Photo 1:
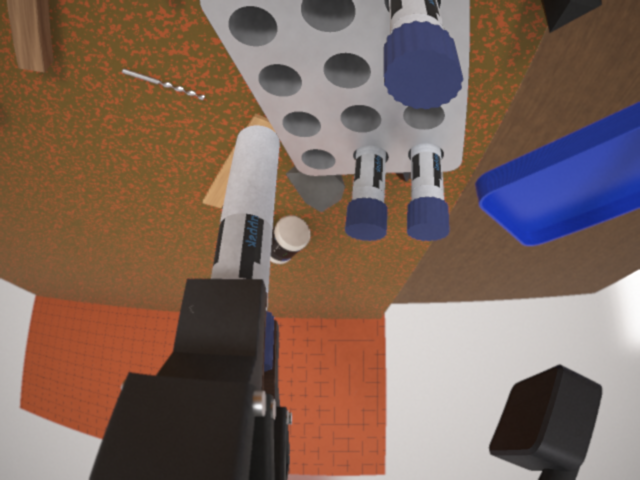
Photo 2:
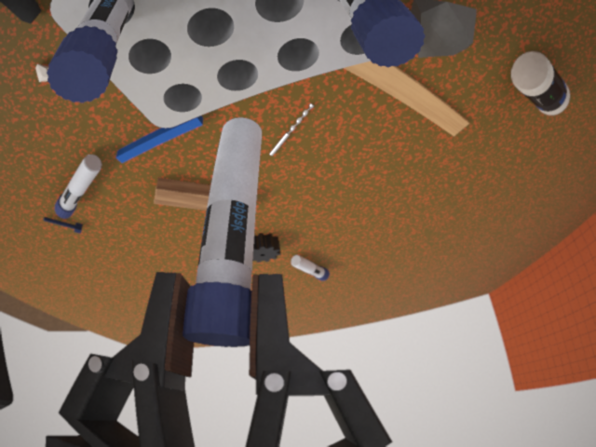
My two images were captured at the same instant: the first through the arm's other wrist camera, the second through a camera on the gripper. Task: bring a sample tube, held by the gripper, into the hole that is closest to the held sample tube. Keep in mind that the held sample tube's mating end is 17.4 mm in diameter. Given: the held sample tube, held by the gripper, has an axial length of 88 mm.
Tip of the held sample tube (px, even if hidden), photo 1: (258, 140)
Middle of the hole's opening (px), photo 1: (279, 80)
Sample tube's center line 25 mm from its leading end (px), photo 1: (251, 186)
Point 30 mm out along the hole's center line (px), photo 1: (266, 127)
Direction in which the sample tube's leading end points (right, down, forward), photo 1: [-0.01, -0.85, 0.53]
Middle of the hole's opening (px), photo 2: (237, 75)
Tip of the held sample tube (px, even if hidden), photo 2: (242, 131)
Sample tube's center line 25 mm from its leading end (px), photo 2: (235, 174)
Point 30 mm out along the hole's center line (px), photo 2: (241, 116)
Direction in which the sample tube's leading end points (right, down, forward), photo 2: [-0.01, -0.85, 0.53]
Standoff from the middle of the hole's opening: 37.7 mm
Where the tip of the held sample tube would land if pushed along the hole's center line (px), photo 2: (237, 78)
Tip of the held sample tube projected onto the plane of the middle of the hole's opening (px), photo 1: (276, 80)
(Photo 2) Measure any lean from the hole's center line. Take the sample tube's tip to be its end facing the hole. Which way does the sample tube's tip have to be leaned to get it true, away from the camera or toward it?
Toward
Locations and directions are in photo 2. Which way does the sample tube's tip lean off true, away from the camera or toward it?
Away
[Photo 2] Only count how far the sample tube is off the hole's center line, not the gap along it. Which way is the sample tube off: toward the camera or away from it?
Away from the camera, 1.5 mm.
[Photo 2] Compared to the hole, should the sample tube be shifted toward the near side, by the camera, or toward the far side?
Toward the near side, 1.5 mm.
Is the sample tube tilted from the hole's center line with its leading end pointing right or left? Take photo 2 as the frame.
Right
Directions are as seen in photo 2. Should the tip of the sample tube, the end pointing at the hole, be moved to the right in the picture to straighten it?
No
